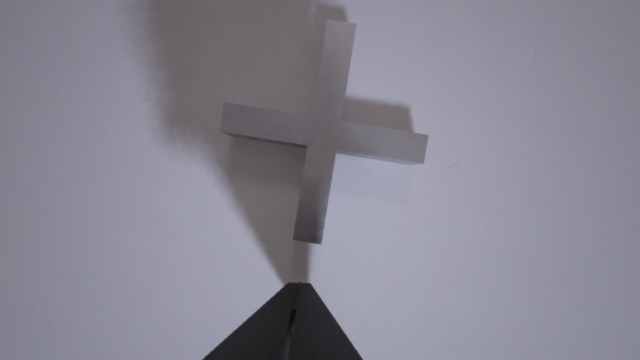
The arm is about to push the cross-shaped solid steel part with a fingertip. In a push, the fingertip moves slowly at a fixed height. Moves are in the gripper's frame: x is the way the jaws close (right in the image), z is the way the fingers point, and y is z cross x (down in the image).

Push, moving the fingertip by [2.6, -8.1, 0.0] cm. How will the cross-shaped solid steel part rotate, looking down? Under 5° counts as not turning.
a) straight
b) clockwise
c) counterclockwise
c

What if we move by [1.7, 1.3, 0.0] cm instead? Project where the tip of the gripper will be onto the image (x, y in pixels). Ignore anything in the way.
[328, 317]

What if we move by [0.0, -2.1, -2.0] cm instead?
[296, 272]
